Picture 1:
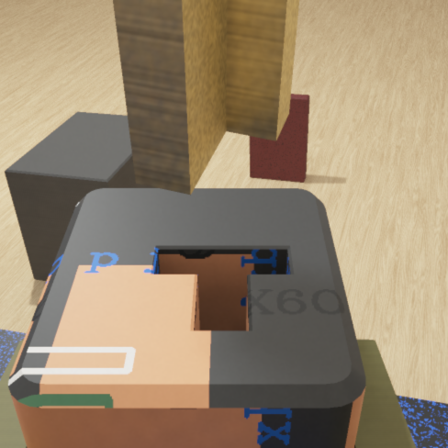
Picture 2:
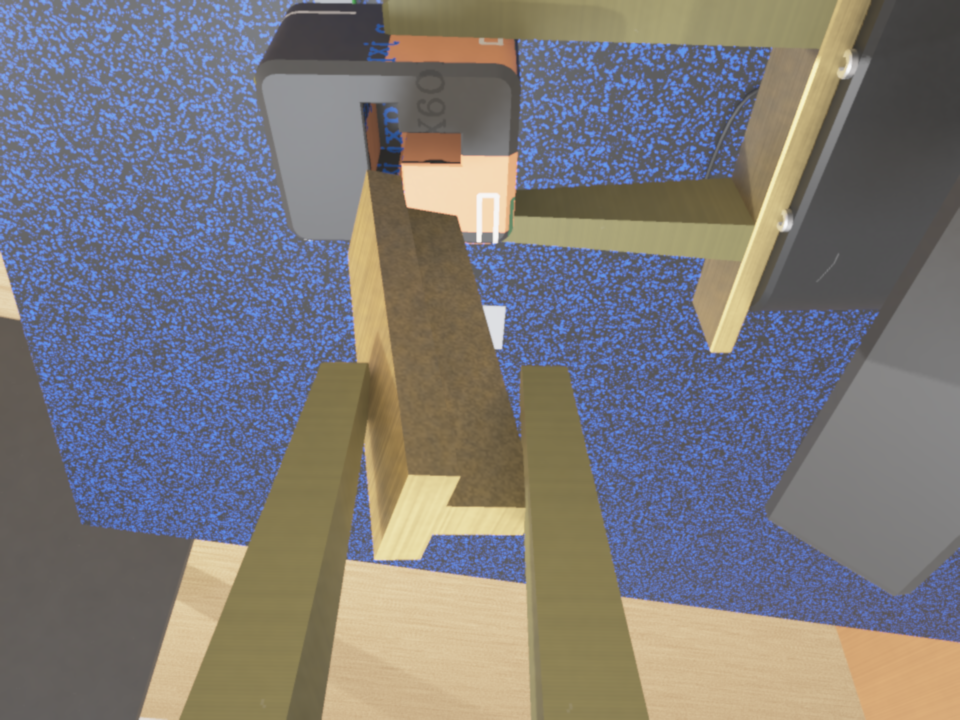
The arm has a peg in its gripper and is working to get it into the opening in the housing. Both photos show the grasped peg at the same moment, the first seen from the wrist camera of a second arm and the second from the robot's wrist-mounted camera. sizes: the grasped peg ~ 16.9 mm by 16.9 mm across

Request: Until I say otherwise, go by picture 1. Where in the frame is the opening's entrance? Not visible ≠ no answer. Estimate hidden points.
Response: [222, 284]
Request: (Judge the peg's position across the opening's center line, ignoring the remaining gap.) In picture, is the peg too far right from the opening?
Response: No
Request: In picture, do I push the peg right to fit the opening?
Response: Yes
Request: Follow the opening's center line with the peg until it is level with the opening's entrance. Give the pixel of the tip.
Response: [197, 283]
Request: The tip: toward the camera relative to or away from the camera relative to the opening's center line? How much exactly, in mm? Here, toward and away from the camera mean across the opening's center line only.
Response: Away, 0.3 mm
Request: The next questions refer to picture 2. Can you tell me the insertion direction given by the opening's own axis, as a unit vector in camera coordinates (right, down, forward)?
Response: [0.01, -0.73, 0.68]
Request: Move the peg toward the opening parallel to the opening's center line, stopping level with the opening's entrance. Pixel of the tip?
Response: [414, 163]
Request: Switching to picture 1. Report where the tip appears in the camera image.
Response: [192, 141]
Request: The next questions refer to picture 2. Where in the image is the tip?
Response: [405, 221]
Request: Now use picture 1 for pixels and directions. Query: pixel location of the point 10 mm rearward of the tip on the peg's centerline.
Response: [188, 48]
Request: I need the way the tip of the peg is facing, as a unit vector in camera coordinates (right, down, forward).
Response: [-0.01, 0.63, 0.77]
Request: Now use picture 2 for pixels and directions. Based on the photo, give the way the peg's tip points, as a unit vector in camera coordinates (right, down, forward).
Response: [-0.18, -0.71, 0.68]
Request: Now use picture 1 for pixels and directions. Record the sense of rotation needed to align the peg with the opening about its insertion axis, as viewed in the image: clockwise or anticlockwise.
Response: anticlockwise
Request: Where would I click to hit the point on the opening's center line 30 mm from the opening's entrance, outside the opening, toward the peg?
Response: [219, 23]
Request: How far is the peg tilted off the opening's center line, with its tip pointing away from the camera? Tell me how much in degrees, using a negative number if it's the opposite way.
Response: 11
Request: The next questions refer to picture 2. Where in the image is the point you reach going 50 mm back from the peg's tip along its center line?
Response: [450, 457]
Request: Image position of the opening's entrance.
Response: [414, 149]
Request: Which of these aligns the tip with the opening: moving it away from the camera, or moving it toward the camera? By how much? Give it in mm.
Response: Toward, 3.0 mm
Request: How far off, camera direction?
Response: 3.0 mm too far from the camera.
